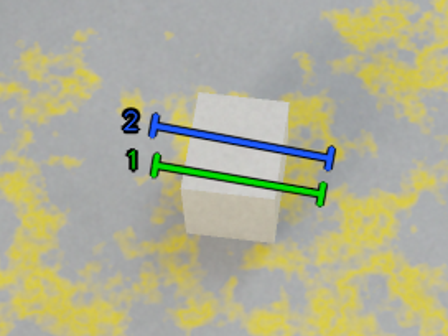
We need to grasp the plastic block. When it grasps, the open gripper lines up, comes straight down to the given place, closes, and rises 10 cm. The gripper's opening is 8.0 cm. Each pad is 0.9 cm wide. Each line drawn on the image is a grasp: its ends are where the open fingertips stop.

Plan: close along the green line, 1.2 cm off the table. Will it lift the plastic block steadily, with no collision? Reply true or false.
true
